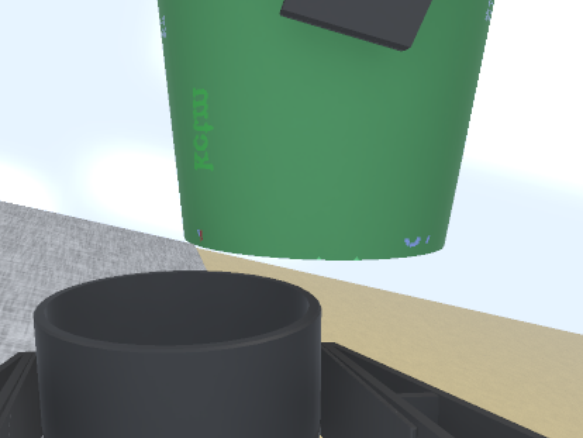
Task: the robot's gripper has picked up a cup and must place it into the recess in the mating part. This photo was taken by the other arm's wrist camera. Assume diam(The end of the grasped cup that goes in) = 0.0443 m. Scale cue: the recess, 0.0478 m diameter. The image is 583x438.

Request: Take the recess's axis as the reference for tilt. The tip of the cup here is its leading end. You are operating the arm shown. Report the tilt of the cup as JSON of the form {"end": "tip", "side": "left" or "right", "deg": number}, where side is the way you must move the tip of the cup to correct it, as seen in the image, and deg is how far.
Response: {"end": "tip", "side": "right", "deg": 2}
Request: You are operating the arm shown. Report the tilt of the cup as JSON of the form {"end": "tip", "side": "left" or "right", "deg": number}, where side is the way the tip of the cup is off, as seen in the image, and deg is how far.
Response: {"end": "tip", "side": "left", "deg": 2}
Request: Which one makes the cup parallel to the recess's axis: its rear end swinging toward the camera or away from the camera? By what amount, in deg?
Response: toward, 2 degrees
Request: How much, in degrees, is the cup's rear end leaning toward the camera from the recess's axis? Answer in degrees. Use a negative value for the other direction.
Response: -2
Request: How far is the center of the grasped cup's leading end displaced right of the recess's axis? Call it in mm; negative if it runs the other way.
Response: 24.0
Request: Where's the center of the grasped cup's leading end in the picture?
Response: (307, 237)
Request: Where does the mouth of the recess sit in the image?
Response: (174, 301)
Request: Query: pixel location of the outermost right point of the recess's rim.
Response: (308, 301)
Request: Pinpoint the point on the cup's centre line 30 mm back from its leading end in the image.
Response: (313, 65)
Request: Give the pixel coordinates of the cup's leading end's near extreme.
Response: (324, 260)
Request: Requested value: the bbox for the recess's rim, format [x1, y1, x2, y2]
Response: [44, 272, 307, 345]
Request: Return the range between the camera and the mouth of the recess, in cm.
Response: 11.6 cm
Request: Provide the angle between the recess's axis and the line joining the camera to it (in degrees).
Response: 74 degrees
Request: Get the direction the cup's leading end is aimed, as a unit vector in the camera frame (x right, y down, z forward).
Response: [0.01, 0.99, 0.16]
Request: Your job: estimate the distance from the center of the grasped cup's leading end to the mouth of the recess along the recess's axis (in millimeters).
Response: 10.9 mm
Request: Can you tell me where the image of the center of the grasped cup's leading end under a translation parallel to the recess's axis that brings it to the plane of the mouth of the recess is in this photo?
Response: (307, 296)
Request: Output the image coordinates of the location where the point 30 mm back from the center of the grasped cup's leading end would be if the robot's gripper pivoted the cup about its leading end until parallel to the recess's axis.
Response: (308, 65)
